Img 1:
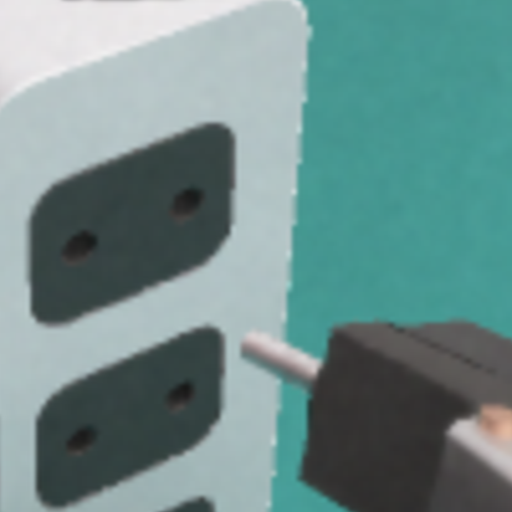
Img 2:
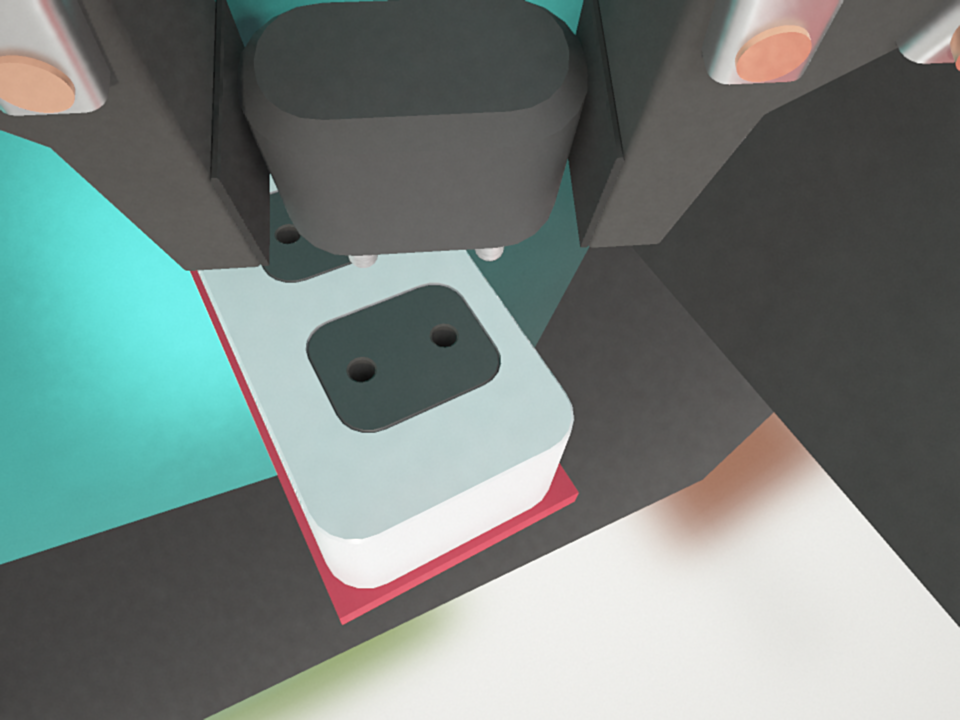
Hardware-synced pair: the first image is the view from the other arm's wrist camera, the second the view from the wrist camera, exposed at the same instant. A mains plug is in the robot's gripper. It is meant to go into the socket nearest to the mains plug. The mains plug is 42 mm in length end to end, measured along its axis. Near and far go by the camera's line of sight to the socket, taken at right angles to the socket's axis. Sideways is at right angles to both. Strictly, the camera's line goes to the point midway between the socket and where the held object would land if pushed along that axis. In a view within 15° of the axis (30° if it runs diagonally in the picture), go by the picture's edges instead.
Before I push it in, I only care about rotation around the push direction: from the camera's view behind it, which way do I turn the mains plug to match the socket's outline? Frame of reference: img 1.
Counterclockwise

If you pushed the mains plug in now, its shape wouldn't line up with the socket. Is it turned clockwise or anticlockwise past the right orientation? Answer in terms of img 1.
It's turned clockwise past it.

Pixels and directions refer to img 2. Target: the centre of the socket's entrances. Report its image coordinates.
[403, 352]

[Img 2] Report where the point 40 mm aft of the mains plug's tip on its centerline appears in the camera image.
[414, 71]

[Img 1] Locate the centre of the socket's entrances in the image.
[134, 226]

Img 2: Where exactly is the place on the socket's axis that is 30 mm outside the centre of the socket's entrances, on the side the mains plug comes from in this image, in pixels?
[399, 256]

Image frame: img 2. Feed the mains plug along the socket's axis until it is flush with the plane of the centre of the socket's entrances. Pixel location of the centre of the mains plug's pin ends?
[426, 389]

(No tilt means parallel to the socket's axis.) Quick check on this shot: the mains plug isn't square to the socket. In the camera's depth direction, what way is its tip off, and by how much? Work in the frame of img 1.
Away from the camera, 6°

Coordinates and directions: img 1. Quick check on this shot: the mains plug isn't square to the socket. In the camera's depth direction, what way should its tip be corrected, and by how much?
Toward the camera, 6°

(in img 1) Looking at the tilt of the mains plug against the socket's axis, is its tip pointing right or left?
Left

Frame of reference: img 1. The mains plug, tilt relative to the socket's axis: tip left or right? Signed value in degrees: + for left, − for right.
15

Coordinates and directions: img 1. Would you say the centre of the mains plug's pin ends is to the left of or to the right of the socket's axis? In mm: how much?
Right, 5.5 mm

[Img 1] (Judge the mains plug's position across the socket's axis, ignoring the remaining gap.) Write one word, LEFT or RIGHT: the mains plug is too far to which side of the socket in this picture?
RIGHT

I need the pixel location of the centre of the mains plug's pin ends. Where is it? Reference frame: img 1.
[299, 339]

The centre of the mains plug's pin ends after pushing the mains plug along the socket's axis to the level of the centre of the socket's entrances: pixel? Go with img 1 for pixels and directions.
[134, 173]

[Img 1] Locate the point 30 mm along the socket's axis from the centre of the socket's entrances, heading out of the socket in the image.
[248, 344]

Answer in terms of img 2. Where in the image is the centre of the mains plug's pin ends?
[426, 252]

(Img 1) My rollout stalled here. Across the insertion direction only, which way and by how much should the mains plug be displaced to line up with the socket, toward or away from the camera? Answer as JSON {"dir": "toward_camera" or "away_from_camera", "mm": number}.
{"dir": "away_from_camera", "mm": 8.6}

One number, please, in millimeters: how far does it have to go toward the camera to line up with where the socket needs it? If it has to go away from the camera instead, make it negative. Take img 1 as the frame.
-8.6 mm

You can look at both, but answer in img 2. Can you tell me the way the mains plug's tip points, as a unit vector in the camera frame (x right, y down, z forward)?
[-0.04, 0.29, 0.96]

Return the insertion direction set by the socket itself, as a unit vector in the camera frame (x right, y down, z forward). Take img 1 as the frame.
[-0.54, -0.58, 0.61]
